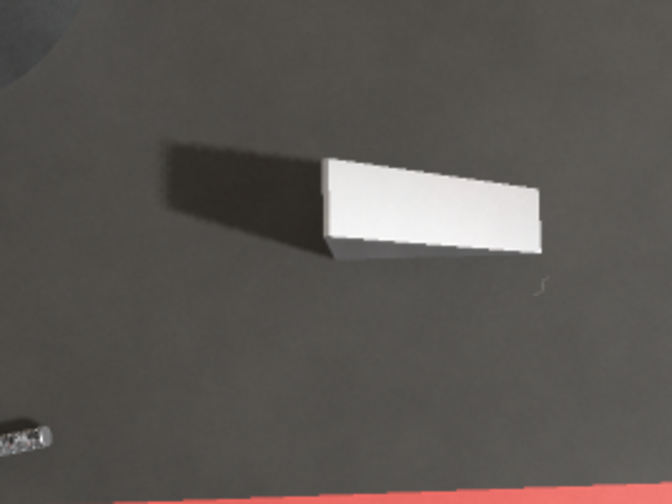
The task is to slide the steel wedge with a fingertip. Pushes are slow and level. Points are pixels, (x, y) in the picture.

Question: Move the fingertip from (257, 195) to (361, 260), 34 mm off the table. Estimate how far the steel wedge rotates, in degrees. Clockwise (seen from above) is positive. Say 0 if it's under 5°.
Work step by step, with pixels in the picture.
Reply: In the picture, it goes mostly right.
The center of mass is at (408, 216). Projected to the push's height, it's at (409, 204).
The push's line passes below the center of mass.
Pushing right, below the center of mass, turns it counterclockwise.
Answer: -26
